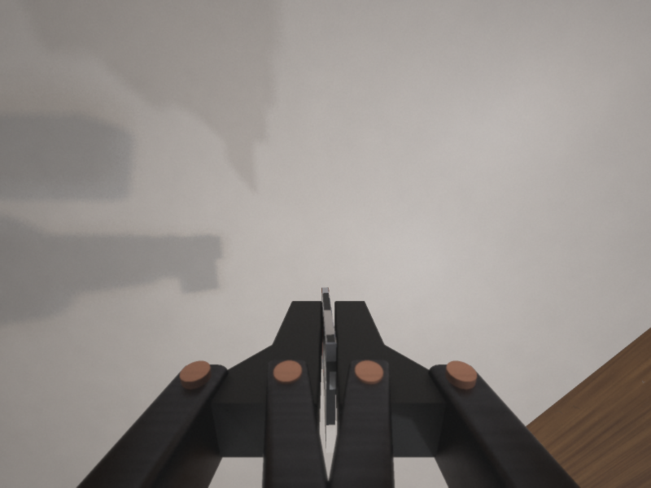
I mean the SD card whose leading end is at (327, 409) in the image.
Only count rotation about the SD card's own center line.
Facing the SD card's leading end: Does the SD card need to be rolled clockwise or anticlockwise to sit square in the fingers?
anticlockwise

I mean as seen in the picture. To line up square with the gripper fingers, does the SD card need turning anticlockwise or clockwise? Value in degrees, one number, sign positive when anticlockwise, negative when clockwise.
-3.7

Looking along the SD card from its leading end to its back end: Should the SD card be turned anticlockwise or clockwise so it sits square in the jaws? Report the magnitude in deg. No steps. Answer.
anticlockwise, 3.7°
